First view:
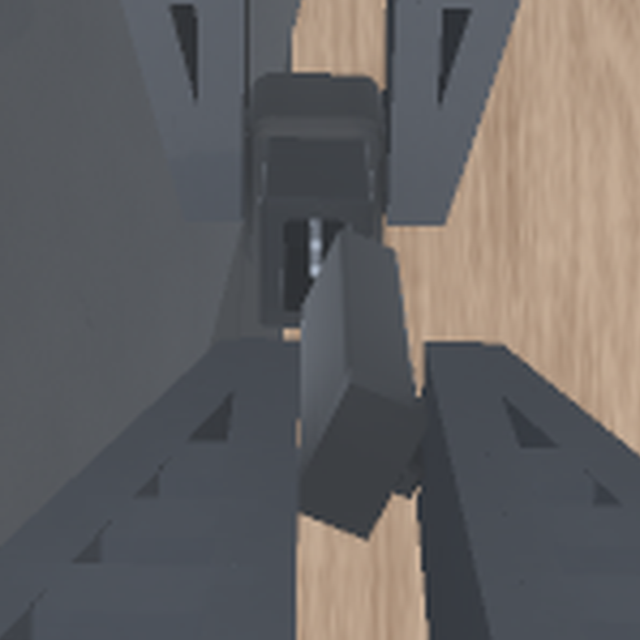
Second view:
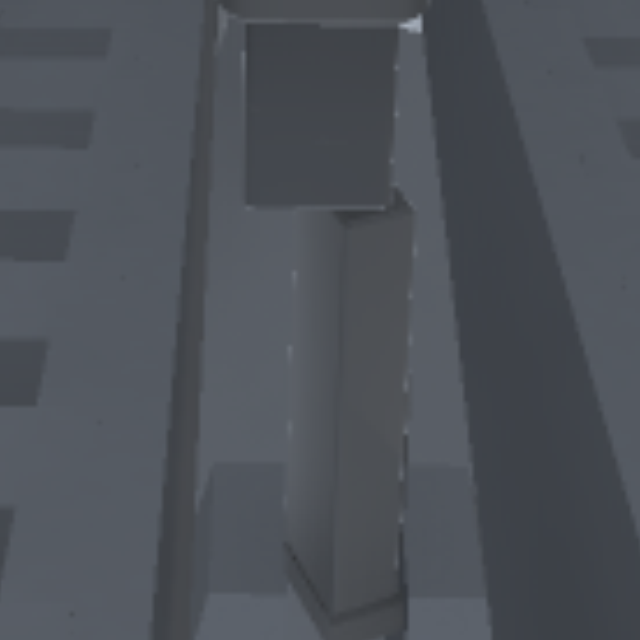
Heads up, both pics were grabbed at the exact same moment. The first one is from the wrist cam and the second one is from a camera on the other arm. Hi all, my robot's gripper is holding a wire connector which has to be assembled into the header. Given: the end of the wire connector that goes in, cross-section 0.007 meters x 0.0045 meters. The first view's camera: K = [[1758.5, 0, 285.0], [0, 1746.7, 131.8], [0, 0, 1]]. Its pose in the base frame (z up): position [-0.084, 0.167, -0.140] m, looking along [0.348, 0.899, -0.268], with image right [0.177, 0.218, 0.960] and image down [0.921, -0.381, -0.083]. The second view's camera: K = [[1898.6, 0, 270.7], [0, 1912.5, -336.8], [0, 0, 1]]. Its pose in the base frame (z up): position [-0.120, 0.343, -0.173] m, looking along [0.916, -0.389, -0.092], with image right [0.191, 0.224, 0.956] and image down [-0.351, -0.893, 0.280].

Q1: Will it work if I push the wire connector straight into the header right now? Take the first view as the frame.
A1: Not yet. Tilt the wire connector's rear end 4 deg away from the viewer, pivoting on its tip. Twist it 23 deg anticlockwise, as seen from its rear end. Shift the wire connector 2 mm to the left. Then push it straight in.
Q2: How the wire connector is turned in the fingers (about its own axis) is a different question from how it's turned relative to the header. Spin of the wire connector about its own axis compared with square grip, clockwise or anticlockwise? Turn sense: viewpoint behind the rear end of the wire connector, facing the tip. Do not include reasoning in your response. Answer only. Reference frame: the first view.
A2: clockwise
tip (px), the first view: [349, 279]
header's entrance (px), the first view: [315, 266]
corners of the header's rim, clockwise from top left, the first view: [283, 219], [350, 221], [347, 312], [281, 311]
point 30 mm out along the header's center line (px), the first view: [318, 494]
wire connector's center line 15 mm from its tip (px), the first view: [353, 366]
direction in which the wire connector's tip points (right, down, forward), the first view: [0.02, -0.28, 0.96]
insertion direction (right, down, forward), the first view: [0.01, -0.36, 0.93]
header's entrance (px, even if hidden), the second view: [314, 154]
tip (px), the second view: [355, 183]
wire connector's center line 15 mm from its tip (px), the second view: [346, 408]
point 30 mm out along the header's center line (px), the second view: [301, 563]
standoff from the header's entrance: 2 mm
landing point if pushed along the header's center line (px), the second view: [356, 154]
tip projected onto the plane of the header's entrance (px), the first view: [348, 268]
